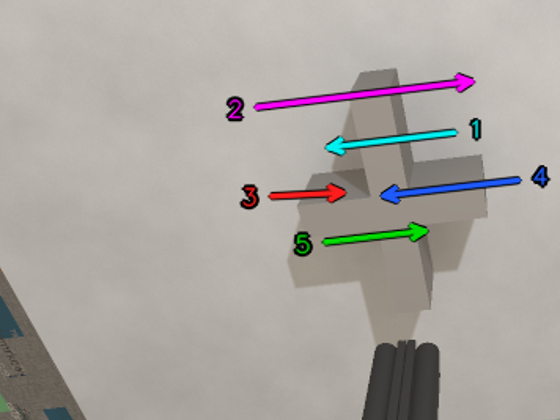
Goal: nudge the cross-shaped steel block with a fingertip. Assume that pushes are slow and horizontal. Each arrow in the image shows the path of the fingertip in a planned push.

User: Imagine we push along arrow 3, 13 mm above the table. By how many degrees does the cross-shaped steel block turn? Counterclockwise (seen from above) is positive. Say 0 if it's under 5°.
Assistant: 0
